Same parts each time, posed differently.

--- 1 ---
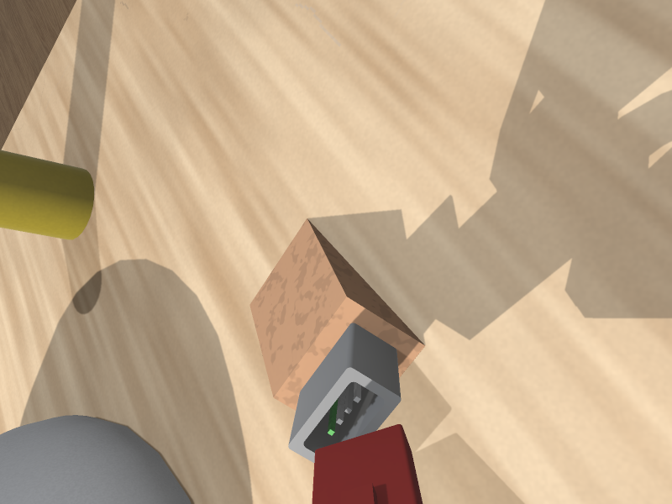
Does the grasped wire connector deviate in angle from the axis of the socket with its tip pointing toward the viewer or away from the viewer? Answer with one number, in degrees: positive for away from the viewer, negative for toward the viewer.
4

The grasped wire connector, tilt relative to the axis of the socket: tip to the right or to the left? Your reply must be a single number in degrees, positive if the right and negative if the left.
-3

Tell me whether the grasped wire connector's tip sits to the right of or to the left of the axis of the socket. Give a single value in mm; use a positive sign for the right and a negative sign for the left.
2.6
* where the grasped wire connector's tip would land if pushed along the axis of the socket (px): (363, 437)
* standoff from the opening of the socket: 2.6 mm

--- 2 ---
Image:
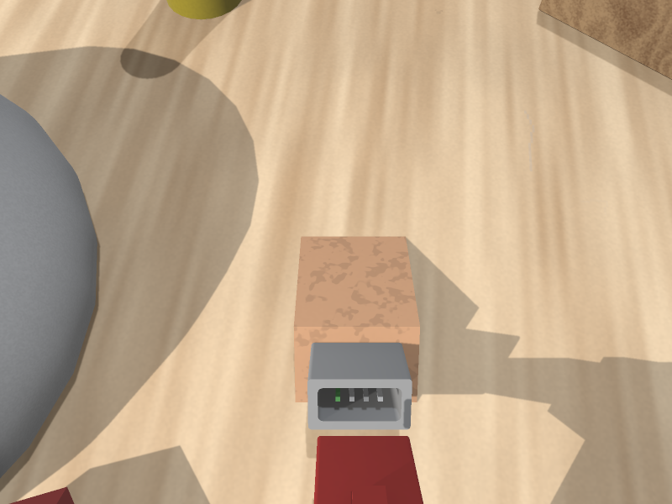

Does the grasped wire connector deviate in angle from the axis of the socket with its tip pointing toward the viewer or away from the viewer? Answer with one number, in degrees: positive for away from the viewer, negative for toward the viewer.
0

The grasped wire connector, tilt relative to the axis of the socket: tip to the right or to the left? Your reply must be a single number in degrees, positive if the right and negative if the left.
0

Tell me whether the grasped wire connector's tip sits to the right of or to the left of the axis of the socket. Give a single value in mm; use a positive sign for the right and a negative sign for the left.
0.0
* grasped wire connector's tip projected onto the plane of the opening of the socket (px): (359, 404)
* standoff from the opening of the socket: 10.6 mm

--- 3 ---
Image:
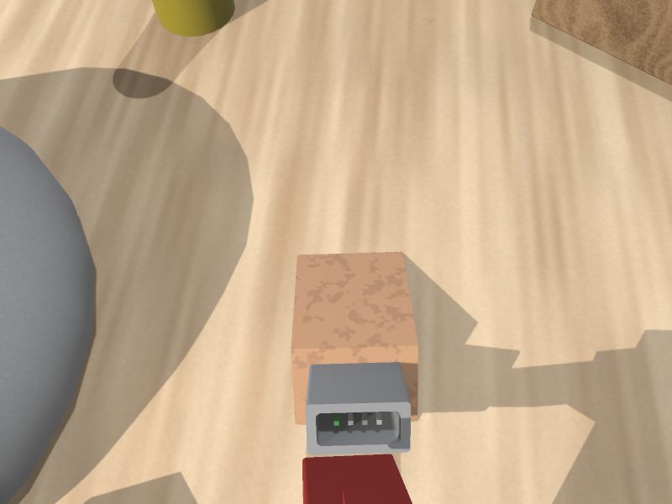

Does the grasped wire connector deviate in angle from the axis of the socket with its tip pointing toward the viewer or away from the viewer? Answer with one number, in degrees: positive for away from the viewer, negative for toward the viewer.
11

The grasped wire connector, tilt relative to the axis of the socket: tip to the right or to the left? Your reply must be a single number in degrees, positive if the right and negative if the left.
-5

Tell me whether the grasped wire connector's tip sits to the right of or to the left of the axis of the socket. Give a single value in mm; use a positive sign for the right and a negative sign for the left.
-1.6
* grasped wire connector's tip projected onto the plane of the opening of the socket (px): (346, 428)
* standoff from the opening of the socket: 9.5 mm

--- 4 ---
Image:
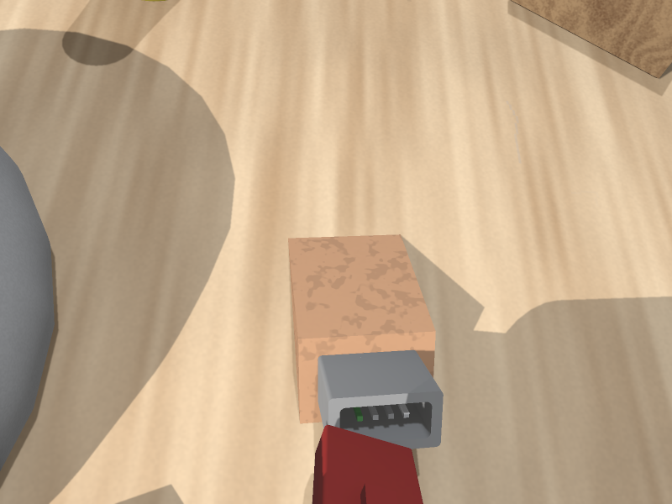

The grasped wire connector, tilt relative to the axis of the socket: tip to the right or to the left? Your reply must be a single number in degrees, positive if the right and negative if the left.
8

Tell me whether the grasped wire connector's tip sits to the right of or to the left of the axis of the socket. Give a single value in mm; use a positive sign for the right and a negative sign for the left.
-3.7
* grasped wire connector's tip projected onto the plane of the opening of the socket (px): (360, 441)
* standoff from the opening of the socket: 2.0 mm

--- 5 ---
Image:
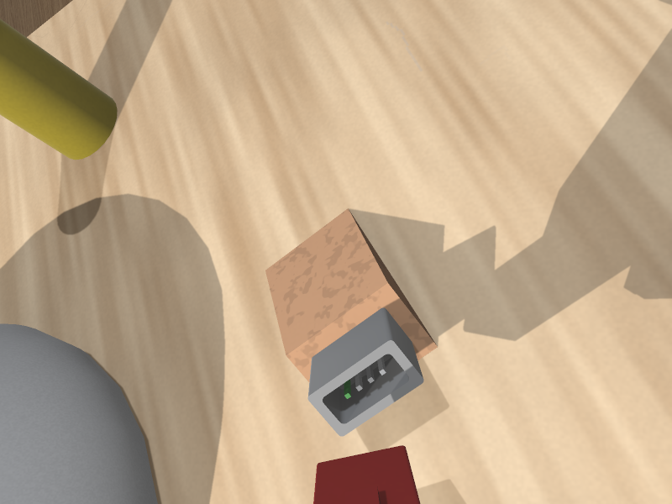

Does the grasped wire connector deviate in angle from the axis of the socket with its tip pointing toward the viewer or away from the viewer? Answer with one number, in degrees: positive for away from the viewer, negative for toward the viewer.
10

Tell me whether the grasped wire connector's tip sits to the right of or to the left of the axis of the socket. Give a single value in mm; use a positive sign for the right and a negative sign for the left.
-1.1
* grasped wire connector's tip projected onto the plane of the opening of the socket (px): (360, 425)
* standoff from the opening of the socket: 9.9 mm

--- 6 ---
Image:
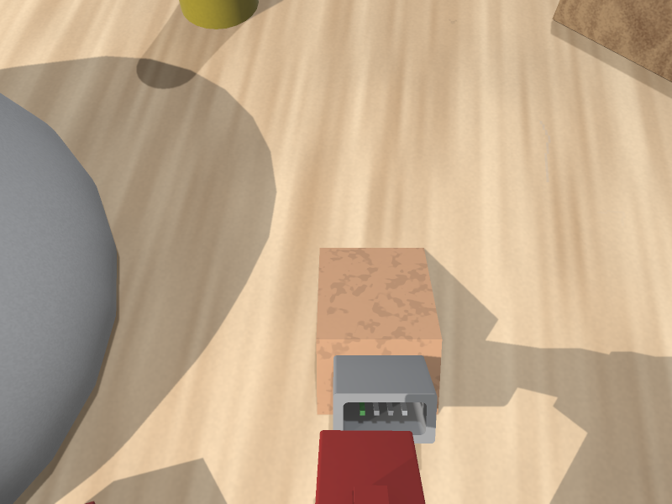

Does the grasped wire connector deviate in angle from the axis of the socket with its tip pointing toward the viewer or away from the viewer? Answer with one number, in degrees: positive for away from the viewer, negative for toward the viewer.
-3

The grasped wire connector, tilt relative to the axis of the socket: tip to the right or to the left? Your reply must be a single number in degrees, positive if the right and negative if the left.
1

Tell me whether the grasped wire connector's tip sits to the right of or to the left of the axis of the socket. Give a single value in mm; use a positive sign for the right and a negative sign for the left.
-2.8
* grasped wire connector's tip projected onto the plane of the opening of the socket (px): (361, 400)
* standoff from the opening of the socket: 10.5 mm

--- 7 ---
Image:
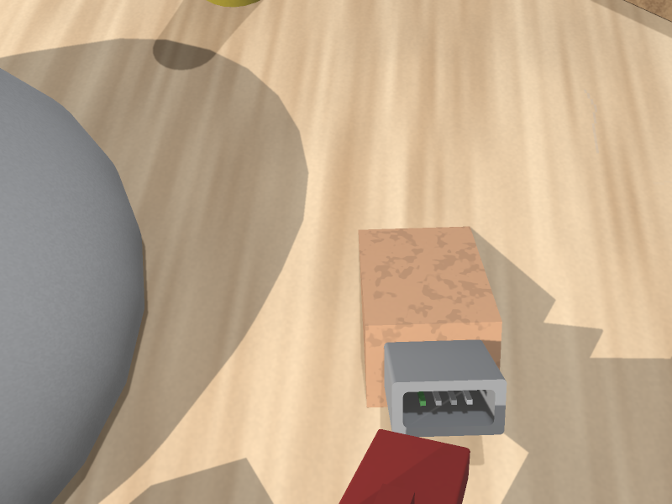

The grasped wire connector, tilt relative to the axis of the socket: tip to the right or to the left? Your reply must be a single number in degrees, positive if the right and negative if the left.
21

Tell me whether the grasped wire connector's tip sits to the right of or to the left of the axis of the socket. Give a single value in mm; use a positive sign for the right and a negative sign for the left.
-4.6
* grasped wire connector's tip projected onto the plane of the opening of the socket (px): (416, 427)
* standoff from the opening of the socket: 5.5 mm

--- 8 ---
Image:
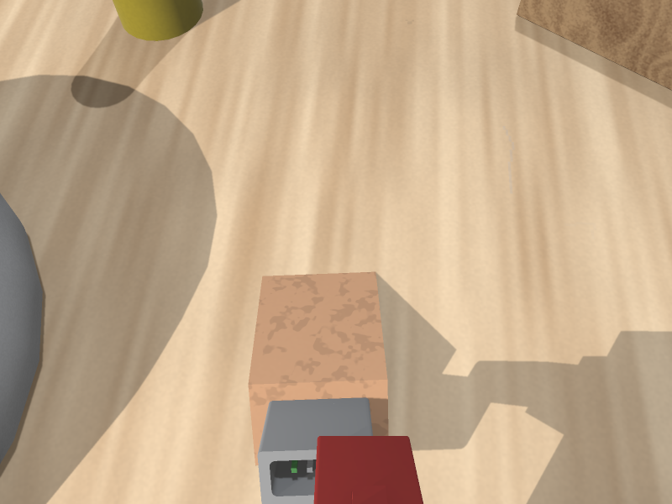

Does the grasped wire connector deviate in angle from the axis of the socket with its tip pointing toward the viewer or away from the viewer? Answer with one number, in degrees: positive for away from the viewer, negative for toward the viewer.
0

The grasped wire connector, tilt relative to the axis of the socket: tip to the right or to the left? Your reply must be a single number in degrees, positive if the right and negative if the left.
0

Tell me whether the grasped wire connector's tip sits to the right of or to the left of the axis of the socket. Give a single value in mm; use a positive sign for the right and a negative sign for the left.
5.6
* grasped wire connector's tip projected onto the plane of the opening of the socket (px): (362, 447)
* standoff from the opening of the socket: 0.8 mm
